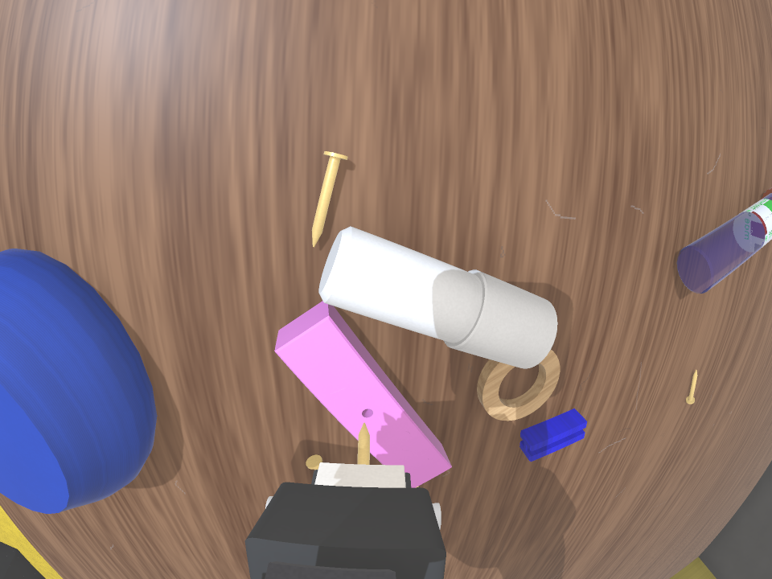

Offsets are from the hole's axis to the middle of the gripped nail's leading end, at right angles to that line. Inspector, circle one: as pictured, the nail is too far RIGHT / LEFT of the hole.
Left
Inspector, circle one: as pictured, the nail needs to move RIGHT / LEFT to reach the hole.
Right
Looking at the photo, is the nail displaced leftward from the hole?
Yes
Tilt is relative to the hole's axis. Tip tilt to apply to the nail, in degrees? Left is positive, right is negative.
+10°
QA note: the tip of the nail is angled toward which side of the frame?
Right
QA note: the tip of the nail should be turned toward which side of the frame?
Left
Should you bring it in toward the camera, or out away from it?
Out away from it
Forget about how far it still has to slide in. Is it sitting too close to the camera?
Yes
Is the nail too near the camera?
Yes
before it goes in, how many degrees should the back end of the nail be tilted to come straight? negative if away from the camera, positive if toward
+6°
